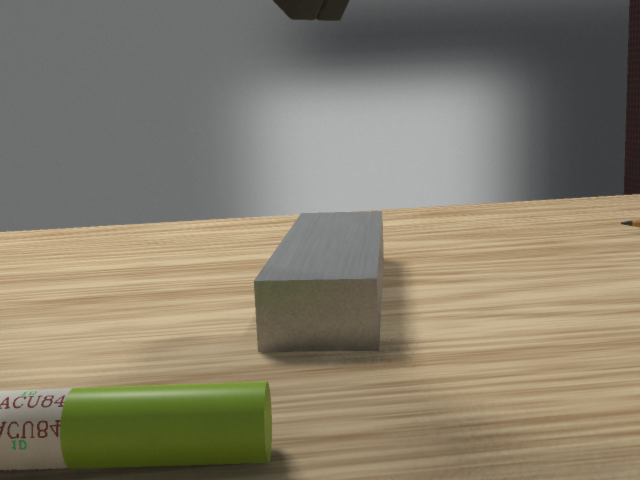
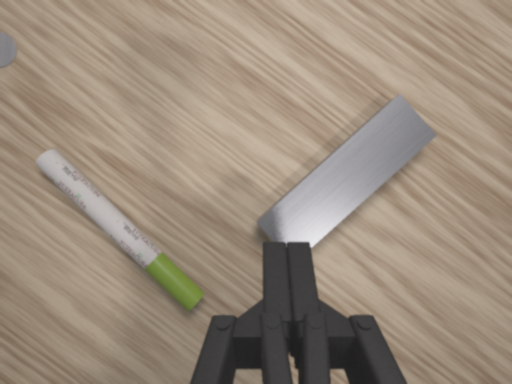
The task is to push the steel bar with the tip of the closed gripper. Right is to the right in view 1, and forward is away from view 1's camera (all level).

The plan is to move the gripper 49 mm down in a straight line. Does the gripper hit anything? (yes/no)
no
